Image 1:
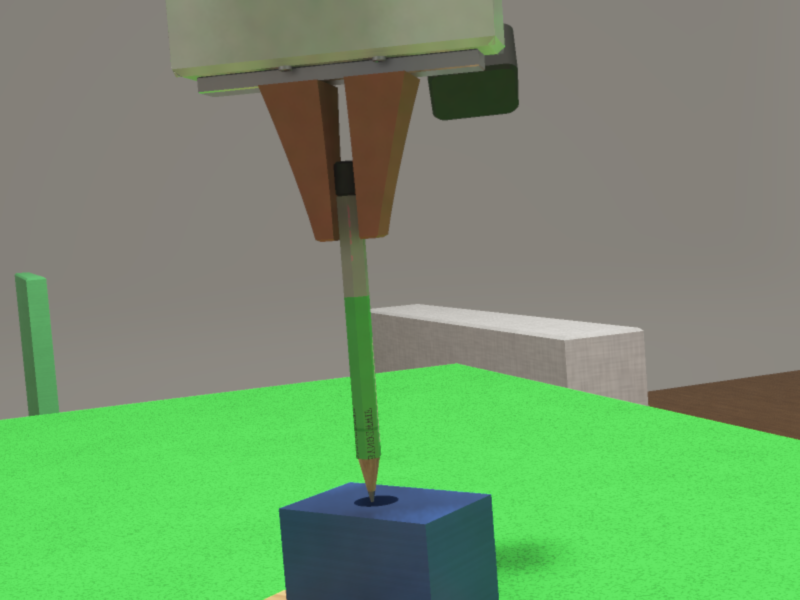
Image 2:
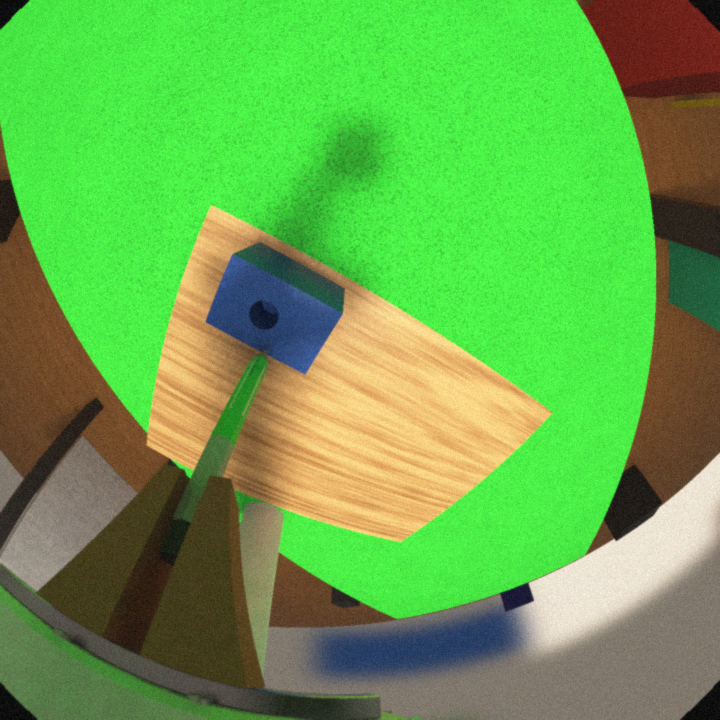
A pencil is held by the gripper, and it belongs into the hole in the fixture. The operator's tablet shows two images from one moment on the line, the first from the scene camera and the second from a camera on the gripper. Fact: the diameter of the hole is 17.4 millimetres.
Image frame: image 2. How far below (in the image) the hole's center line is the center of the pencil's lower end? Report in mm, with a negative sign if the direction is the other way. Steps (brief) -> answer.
Leading end at x=266, y=349, hole at x=263, y=315
Gap along the axis ≈ 4.4 mm
Pushed straight in, it lands at x=268, y=345
Its miss has a component of 30.8 px down in the image
Scale that way ≈ 1.63 px/mm
Offset = 30.8 / 1.63 = 18.9 mm
Answer: 18.9
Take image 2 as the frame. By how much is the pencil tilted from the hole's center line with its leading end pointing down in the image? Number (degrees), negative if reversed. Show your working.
Leading end at x=266, y=349
50 mm back along its center line: x=240, y=401
If it were straight, that would be at x=240, y=401
The difference has a component of 0.1 px down in the image
At about 1.93 px/mm, that's 0.1 / 1.93 = 0.1 mm
Its back end leans asin(0.1 / 50) = 0° that way
Answer: 0
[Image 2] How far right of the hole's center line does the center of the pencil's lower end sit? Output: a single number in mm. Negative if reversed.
0.6
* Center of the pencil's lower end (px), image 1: x=372, y=501
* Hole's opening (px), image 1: x=376, y=500
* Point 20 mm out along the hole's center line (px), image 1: x=372, y=449
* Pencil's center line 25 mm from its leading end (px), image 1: x=367, y=434
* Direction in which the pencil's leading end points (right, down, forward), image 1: [0.07, 0.99, 0.07]
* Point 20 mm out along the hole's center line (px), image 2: x=253, y=329
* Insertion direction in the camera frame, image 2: [-0.03, -0.47, 0.88]
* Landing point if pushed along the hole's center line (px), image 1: x=373, y=513
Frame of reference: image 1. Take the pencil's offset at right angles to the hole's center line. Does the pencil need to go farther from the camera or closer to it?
Farther from the camera, by 18.8 mm.
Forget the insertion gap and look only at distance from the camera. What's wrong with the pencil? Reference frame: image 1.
Too close to the camera.
